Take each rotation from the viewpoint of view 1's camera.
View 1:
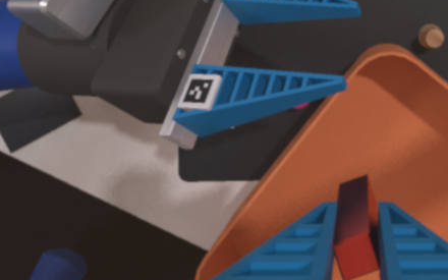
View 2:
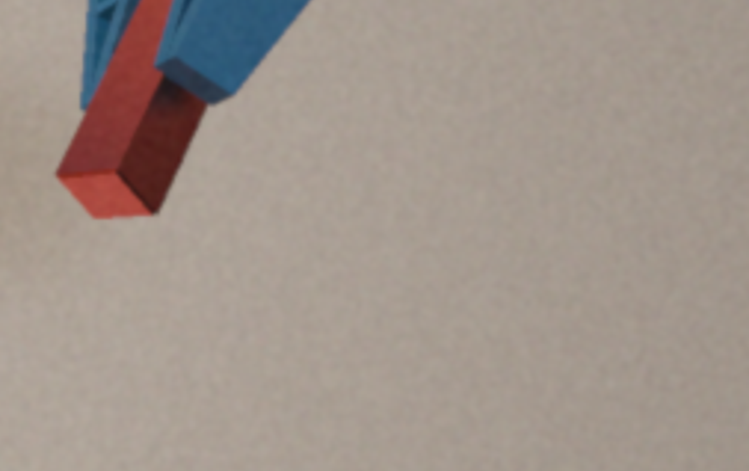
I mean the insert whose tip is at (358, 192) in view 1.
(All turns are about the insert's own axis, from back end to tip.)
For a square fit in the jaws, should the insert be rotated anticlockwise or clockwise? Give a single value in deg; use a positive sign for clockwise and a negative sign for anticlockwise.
+19
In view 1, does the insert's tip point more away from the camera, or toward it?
away
